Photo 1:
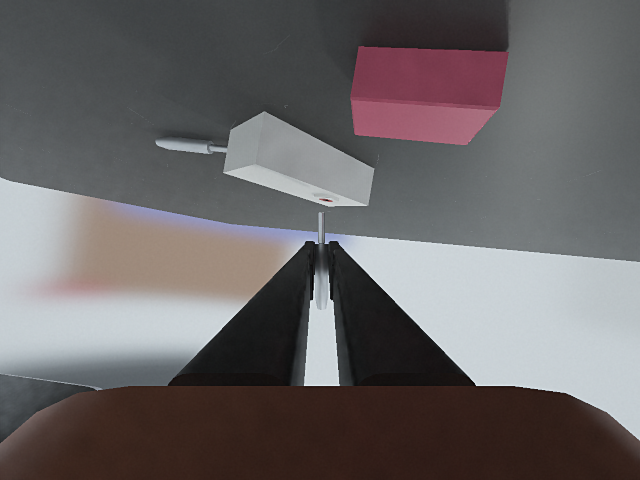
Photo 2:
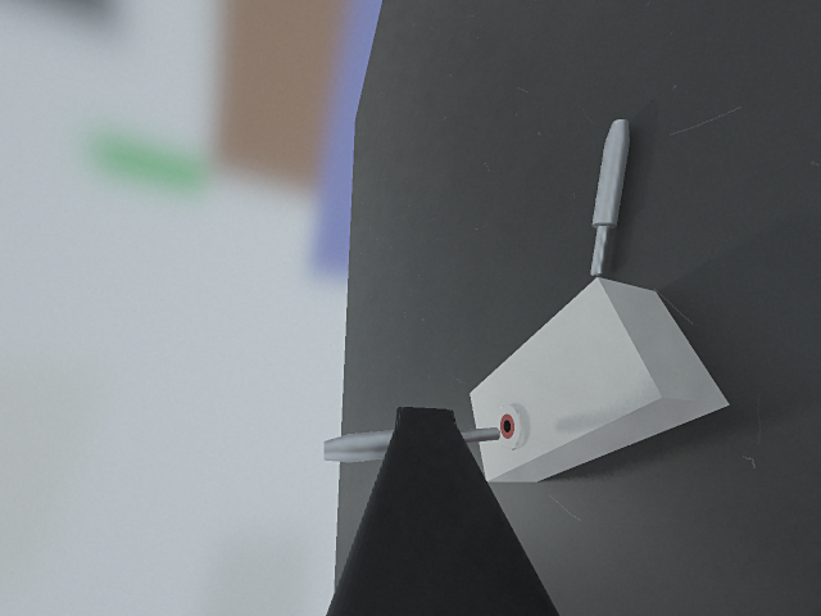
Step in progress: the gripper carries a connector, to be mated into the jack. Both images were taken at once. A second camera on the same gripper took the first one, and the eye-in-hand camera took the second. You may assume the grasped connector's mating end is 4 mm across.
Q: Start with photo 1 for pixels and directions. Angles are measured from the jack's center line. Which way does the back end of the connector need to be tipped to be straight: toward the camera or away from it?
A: The back end needs to be tipped toward the camera.
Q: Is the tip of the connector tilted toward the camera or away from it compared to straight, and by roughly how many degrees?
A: Toward the camera, 2°
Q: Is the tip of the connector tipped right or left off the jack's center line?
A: left
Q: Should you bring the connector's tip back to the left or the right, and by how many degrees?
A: The right, 10°
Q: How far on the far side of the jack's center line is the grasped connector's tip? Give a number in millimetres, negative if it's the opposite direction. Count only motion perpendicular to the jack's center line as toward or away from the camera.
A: -7.7
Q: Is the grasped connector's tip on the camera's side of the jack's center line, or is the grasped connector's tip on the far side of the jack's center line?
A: camera's side
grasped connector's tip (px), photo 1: (321,212)
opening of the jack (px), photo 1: (326,200)
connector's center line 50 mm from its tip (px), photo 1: (321,299)
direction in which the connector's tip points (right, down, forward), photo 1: [0.00, -1.00, -0.02]
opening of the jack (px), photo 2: (507,426)
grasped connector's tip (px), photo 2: (498,433)
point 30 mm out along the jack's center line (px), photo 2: (429,421)
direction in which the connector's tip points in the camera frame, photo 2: [0.96, 0.00, 0.26]
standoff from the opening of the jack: 8.7 mm
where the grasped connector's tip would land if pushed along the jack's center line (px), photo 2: (520,434)
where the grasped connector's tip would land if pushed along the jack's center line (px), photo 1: (324,197)
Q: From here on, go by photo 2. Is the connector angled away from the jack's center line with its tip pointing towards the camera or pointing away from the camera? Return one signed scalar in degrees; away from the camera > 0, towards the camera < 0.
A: -6
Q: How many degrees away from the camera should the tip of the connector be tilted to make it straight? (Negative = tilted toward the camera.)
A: 6°
